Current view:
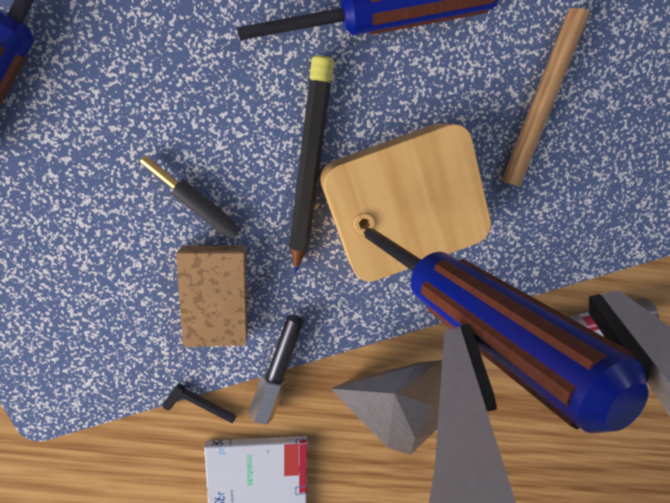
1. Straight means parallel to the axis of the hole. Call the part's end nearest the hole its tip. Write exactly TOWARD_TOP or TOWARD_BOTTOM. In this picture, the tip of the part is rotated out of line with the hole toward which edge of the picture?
TOWARD_TOP
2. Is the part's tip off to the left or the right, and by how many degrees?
The left, 15°
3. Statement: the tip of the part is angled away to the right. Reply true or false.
false
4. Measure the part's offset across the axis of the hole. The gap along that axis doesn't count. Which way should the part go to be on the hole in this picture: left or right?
right
